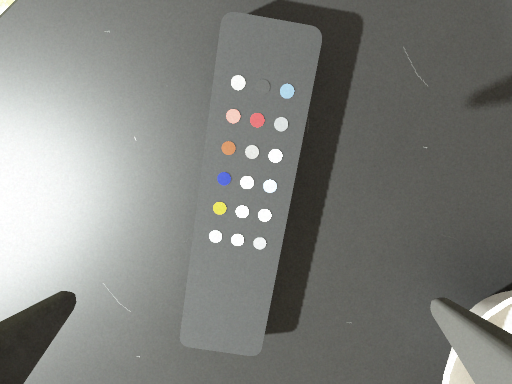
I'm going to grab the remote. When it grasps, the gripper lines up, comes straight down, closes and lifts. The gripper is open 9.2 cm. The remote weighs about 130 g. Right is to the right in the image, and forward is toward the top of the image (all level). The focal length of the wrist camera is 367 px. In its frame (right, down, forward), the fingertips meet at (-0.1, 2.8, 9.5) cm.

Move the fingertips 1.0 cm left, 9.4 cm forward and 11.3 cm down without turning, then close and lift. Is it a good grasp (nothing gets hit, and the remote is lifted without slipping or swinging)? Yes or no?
No

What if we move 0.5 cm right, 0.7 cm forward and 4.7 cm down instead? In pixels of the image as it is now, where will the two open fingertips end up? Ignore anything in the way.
(145, 216) and (388, 220)

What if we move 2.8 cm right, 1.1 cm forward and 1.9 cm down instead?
(193, 231) and (497, 237)

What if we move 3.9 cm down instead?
(127, 241) and (380, 245)

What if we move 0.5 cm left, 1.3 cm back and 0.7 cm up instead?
(47, 360) and (415, 367)

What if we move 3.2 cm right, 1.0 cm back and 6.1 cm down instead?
(222, 242) and (437, 246)
